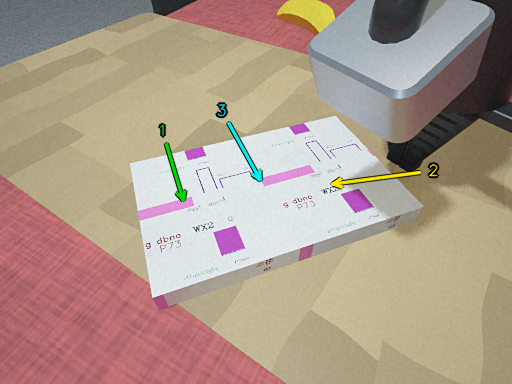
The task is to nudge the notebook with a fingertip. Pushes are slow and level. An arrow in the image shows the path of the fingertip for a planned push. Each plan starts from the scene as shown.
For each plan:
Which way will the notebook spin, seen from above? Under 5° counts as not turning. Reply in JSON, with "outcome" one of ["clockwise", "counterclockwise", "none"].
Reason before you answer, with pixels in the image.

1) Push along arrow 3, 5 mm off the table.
Center of mass: (267, 191)
Path: (228, 123) to (260, 179)
The line of the push goes through the center of mass.
That leaves almost no lever to turn it.
Answer: {"outcome": "none"}

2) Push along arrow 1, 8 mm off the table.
Center of mass: (267, 191)
Path: (166, 144) to (183, 199)
Looking along the push, its line passes 45 mm right of the center of mass.
Pushing on the right turns it counterclockwise.
Answer: {"outcome": "counterclockwise"}
